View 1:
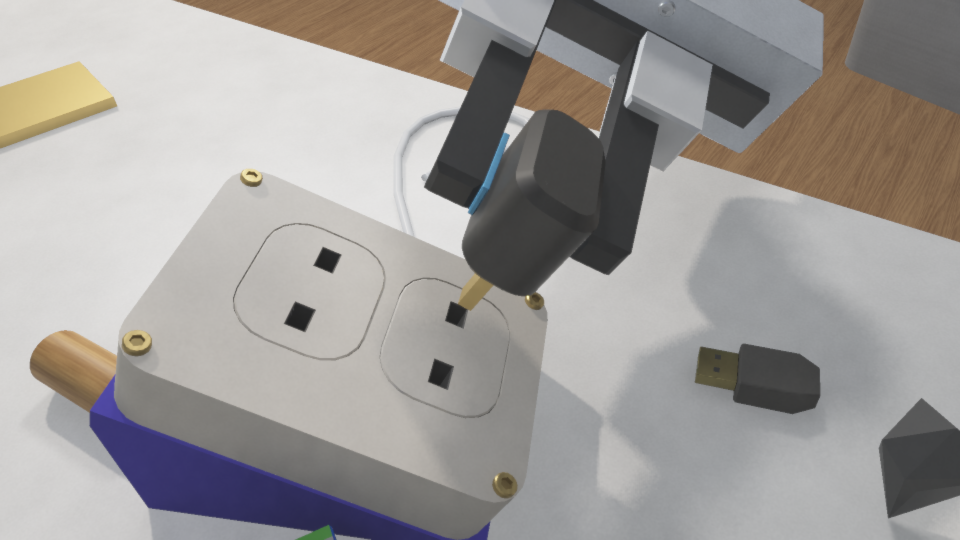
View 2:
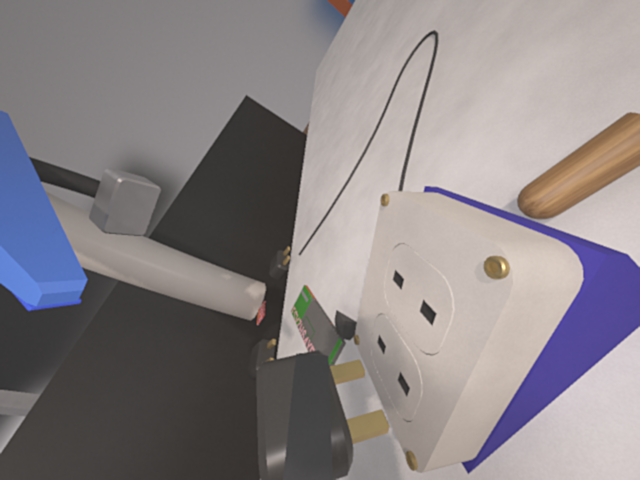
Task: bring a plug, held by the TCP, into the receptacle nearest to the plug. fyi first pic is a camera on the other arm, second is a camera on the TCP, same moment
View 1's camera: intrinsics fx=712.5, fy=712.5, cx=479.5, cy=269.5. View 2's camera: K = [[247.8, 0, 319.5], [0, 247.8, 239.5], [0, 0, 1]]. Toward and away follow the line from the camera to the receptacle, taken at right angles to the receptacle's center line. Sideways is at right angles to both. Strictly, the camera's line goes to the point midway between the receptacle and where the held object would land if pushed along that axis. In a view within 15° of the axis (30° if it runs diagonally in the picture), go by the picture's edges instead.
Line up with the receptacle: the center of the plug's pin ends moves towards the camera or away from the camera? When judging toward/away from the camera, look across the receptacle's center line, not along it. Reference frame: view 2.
Away
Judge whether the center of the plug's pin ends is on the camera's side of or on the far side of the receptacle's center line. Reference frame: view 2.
Camera's side
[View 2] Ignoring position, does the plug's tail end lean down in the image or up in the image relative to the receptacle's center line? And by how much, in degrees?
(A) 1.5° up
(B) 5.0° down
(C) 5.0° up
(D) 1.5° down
B
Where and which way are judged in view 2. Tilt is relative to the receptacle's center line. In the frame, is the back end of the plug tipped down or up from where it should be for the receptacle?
down
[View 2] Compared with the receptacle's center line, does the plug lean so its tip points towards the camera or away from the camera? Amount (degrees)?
5.0° towards
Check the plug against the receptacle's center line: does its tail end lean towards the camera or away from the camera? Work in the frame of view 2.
Away
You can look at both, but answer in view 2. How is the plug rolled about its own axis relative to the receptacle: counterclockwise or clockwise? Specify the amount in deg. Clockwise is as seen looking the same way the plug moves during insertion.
2.3° clockwise
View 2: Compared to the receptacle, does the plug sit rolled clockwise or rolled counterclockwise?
Clockwise
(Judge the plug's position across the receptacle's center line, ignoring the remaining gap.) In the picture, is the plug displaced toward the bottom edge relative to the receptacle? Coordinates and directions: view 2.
Yes
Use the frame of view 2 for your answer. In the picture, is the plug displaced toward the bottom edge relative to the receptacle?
Yes
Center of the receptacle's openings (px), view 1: (449, 343)
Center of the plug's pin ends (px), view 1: (474, 273)
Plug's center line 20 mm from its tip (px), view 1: (512, 227)
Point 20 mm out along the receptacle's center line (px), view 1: (477, 299)
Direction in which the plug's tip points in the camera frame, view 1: [-0.50, 0.59, 0.63]
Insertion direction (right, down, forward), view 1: [-0.39, 0.63, 0.67]
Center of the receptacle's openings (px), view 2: (391, 362)
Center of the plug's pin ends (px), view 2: (373, 391)
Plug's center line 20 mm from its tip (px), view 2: (326, 404)
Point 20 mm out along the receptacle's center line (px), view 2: (352, 368)
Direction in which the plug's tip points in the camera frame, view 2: [0.97, -0.13, 0.21]
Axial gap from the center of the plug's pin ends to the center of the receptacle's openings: 0.0157 m
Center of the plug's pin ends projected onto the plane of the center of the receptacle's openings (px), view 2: (406, 386)
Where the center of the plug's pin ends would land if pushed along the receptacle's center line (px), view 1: (453, 307)
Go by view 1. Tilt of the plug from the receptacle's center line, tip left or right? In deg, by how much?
6.5° left
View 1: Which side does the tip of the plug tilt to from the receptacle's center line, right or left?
Left
